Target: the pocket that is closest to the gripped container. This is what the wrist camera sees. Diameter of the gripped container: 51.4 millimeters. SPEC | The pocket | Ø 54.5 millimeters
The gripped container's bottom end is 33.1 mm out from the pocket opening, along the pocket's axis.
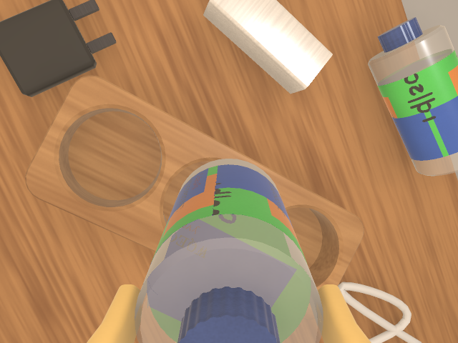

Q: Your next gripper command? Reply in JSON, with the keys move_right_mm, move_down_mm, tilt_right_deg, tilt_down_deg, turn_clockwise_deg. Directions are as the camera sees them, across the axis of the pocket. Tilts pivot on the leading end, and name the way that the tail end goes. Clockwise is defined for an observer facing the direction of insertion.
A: {"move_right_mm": -4.0, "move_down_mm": 5.7, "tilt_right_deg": 11, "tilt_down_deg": -10, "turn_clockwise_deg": 0}
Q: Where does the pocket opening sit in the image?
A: (210, 207)
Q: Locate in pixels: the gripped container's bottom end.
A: (228, 208)
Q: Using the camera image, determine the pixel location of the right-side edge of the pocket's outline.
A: (256, 206)
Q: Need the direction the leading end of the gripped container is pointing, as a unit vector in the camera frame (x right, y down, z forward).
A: [0.00, -0.26, 0.96]
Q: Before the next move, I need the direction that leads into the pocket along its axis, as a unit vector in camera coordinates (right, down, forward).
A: [-0.20, -0.08, 0.98]
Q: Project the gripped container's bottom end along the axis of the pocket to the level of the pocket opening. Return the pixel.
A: (217, 197)
